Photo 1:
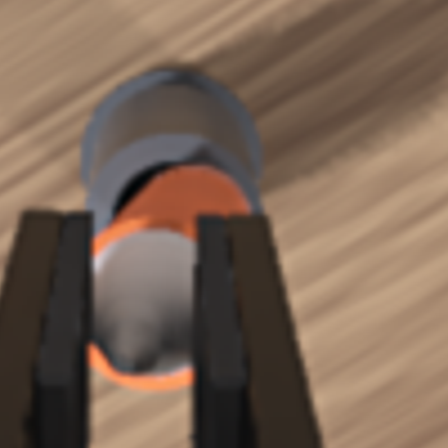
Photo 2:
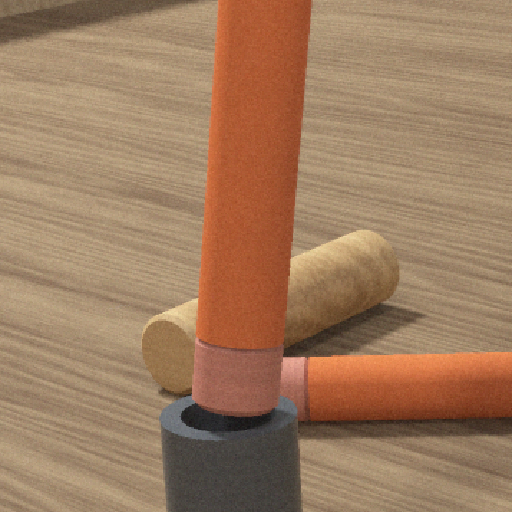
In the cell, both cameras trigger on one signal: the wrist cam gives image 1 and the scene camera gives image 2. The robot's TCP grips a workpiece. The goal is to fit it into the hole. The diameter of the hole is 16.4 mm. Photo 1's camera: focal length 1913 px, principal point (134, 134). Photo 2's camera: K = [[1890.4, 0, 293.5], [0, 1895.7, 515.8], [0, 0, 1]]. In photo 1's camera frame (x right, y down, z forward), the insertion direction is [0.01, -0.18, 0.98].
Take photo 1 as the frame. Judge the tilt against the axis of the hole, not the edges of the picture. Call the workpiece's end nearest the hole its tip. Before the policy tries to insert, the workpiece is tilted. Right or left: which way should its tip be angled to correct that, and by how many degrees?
Left, 4 degrees

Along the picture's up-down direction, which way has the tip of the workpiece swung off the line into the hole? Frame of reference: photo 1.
Downward

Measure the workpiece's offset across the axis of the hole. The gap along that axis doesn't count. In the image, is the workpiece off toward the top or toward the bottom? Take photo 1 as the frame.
Top
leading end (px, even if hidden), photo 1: (194, 221)
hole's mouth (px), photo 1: (173, 222)
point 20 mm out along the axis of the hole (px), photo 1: (175, 260)
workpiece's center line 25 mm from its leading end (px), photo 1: (185, 239)
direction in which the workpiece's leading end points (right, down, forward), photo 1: [0.07, -0.04, 1.00]
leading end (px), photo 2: (234, 405)
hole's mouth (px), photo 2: (228, 413)
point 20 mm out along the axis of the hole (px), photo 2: (221, 301)
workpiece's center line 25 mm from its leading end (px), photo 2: (245, 258)
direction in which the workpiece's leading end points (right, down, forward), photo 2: [-0.08, 0.94, 0.33]
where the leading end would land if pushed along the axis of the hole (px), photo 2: (235, 418)
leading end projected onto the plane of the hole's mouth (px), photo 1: (194, 217)
